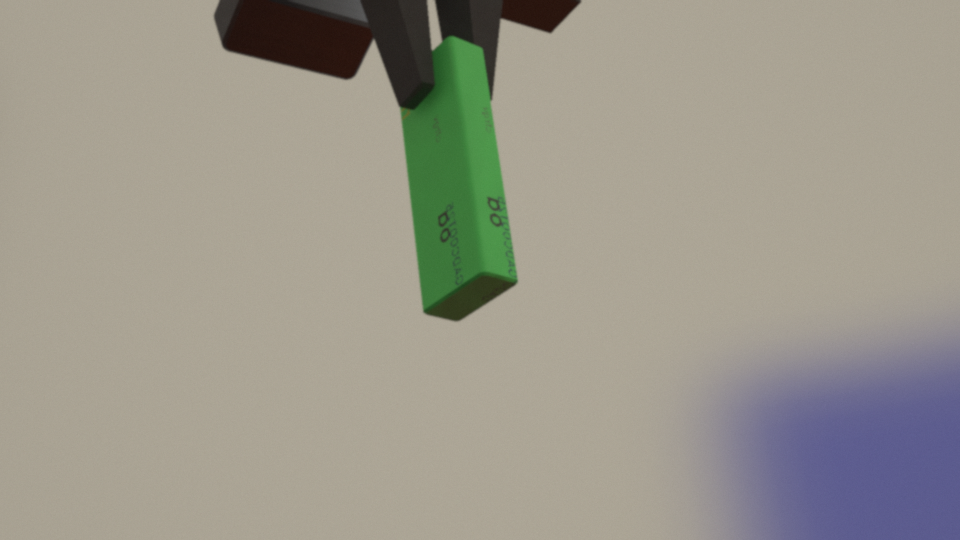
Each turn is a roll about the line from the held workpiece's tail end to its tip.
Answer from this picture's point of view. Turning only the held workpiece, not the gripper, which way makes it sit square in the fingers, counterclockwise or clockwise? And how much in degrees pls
8° counterclockwise

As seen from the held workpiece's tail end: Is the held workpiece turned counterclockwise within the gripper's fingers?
Yes

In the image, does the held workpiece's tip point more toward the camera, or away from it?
Toward

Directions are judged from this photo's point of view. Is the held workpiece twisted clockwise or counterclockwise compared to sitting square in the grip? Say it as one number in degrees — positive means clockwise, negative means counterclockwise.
8
